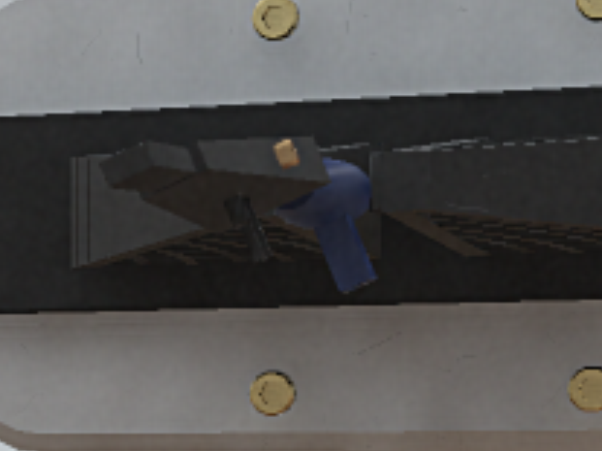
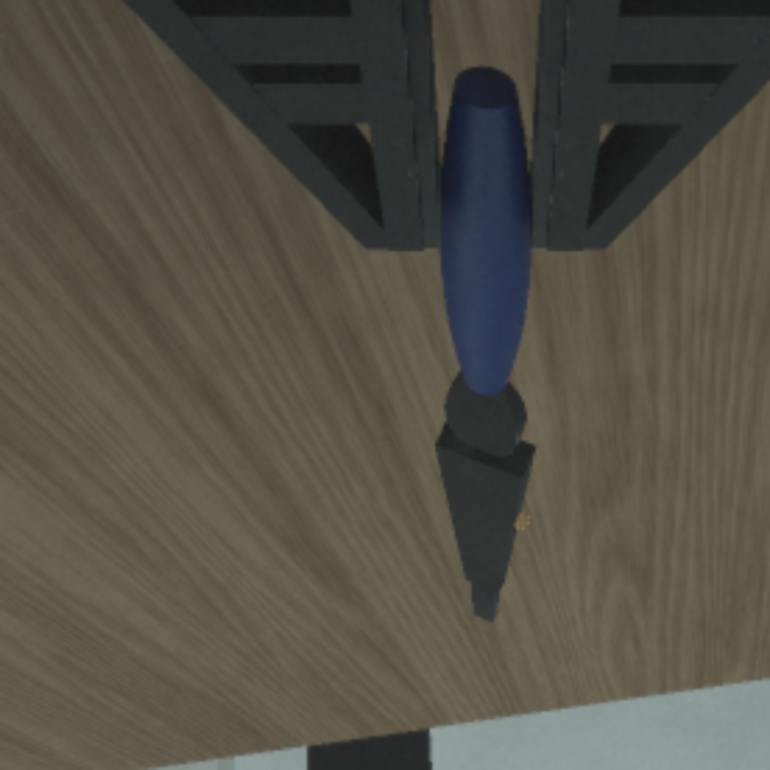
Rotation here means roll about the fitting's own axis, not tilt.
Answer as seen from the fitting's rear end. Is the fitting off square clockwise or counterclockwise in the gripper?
clockwise
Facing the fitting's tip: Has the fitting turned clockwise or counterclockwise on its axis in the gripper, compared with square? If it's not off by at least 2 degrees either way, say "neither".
counterclockwise
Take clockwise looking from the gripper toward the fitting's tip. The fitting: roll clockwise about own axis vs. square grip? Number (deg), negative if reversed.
23
